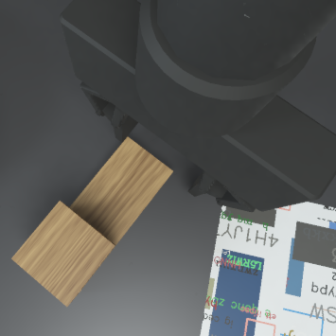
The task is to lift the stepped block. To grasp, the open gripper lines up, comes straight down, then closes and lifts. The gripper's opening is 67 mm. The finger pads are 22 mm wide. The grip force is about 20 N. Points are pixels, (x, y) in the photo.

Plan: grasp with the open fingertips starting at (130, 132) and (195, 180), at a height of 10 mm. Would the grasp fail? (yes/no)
yes
